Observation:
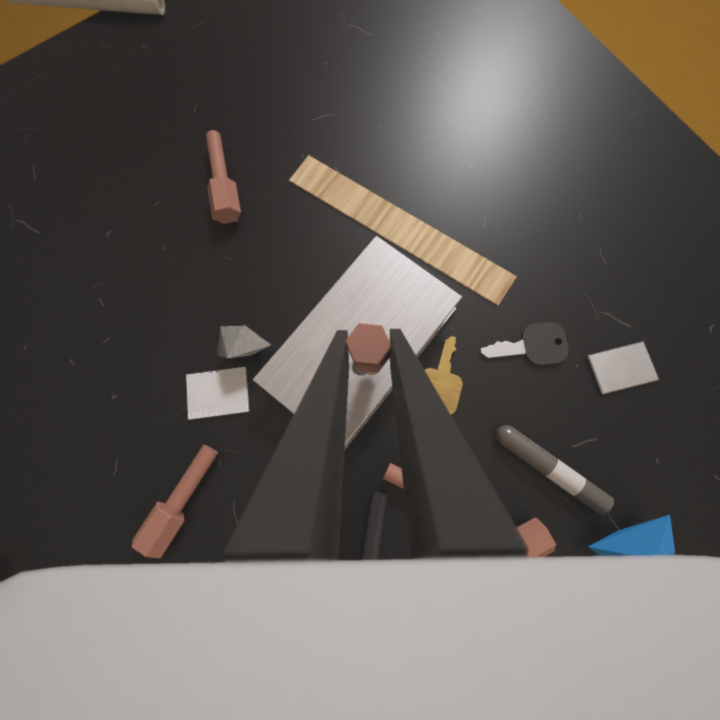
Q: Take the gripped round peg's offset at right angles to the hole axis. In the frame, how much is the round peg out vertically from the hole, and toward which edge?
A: 1.5 mm, toward the bottom edge

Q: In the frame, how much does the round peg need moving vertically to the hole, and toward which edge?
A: 1.5 mm, toward the top edge

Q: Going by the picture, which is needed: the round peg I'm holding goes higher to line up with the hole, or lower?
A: higher

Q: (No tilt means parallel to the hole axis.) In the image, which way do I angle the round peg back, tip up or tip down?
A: Tip down

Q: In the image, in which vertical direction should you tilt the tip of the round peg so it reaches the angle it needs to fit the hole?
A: Down

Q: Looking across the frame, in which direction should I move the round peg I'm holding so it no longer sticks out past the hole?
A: To the left.
